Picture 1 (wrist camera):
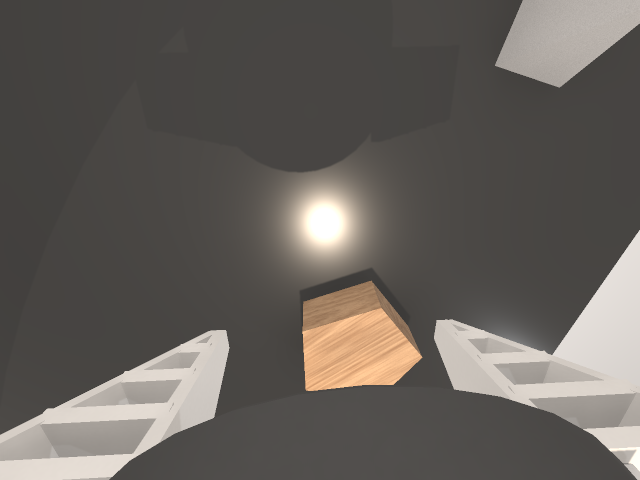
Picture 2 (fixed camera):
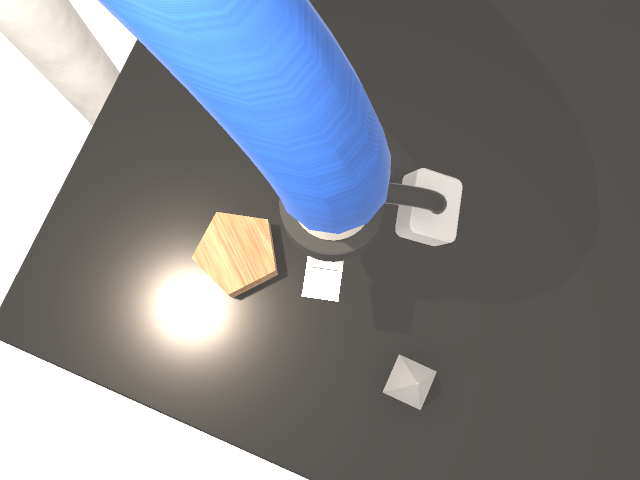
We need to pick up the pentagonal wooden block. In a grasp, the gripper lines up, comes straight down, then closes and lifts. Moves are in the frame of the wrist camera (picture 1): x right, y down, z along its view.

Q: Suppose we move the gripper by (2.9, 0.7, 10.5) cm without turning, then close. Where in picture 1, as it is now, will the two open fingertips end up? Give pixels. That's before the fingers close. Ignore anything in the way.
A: (322, 297) and (418, 293)

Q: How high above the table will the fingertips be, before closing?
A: 1.6 cm

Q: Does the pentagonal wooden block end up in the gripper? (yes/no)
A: no
